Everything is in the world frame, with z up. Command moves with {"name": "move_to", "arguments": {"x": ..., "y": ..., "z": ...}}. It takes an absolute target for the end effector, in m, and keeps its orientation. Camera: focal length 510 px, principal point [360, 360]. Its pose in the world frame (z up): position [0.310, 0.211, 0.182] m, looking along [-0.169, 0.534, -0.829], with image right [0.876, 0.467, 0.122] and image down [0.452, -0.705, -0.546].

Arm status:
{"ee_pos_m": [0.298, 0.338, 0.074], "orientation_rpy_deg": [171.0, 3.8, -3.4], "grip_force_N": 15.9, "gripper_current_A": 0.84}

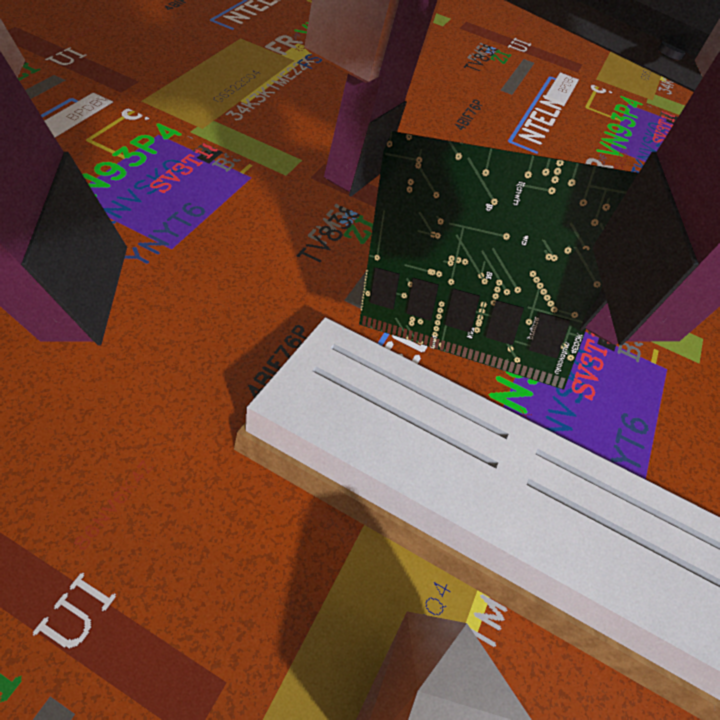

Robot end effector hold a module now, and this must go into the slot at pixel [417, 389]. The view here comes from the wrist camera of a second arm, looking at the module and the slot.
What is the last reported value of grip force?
15.9 N
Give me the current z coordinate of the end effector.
0.074
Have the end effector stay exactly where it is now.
{"name": "move_to", "arguments": {"x": 0.298, "y": 0.338, "z": 0.074}}
